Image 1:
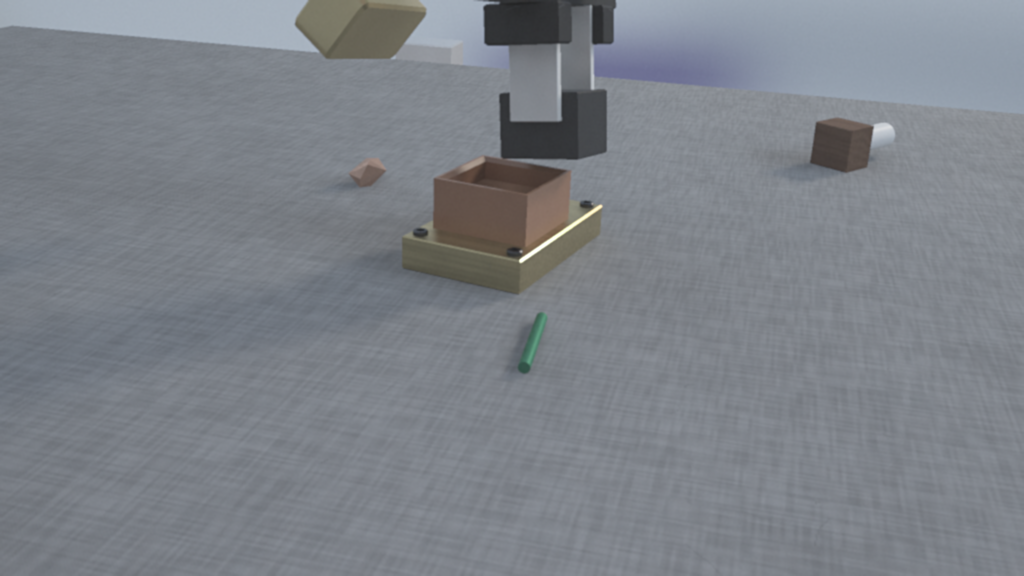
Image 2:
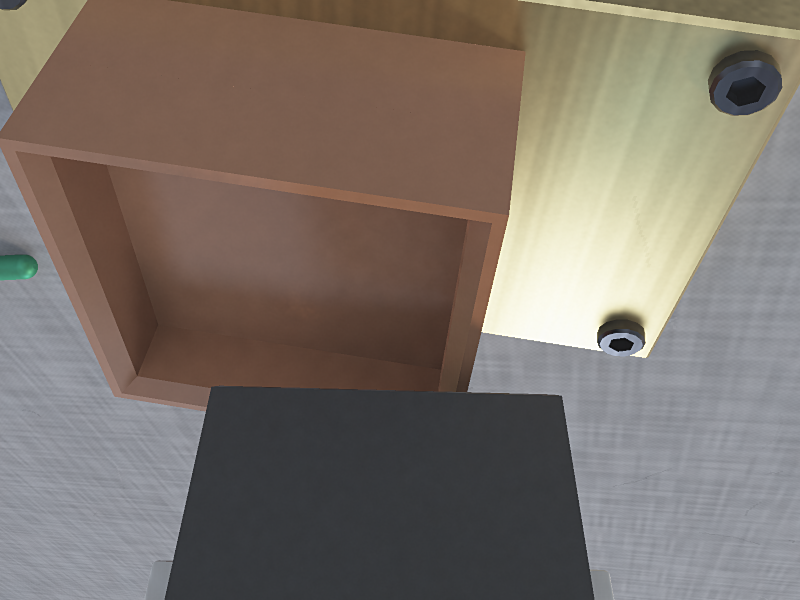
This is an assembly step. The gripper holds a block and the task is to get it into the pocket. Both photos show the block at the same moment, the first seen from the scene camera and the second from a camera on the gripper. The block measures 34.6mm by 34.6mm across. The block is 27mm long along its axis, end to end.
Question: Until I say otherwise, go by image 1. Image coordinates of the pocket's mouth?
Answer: (503, 173)

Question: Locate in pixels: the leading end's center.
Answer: (554, 155)

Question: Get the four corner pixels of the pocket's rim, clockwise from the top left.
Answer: (443, 177), (485, 157), (562, 170), (524, 192)

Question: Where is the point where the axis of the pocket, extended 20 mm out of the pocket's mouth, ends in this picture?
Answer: (505, 127)

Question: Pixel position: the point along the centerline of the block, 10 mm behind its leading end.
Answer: (554, 132)

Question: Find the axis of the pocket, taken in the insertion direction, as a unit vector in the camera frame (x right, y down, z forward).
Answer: [-0.04, 0.92, 0.38]

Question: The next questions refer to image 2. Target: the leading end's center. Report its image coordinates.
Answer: (384, 480)

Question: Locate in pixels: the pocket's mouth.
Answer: (269, 325)

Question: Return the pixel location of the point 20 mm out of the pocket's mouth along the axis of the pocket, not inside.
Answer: (213, 506)

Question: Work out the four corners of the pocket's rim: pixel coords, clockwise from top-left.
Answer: (41, 168), (468, 234), (431, 436), (132, 388)

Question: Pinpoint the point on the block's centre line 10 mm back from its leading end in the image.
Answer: (382, 562)

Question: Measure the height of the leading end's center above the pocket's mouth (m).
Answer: 0.0074

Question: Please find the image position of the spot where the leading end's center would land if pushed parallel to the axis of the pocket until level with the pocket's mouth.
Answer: (395, 423)

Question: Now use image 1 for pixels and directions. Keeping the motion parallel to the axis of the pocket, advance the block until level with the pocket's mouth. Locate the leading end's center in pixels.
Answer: (554, 172)

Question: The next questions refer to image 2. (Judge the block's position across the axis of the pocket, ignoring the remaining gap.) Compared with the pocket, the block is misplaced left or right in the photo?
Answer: Right

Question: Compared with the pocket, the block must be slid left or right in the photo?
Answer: Left

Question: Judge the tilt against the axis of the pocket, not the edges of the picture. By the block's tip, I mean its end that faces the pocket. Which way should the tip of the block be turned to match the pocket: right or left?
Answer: Right

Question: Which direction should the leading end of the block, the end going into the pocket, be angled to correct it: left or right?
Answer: right

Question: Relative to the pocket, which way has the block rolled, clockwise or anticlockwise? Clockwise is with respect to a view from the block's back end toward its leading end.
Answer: Anticlockwise

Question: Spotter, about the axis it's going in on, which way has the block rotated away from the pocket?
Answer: Counterclockwise

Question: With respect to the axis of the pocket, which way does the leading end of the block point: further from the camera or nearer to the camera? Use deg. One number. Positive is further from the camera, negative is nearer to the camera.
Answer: 9

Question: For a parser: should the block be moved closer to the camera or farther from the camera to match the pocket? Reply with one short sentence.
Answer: It should be moved closer to the camera.

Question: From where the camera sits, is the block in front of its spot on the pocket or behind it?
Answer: behind

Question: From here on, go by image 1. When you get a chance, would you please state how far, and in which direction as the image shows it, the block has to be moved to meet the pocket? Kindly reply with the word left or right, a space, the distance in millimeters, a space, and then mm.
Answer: left 21.2 mm

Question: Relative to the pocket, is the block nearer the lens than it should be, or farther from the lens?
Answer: Farther

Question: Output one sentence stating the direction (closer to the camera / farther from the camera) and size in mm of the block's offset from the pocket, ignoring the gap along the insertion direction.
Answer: The block is 5.7 mm farther from the camera.

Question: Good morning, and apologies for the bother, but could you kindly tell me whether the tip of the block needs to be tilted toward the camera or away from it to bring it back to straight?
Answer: Away

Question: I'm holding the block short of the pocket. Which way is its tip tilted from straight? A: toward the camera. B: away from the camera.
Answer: A
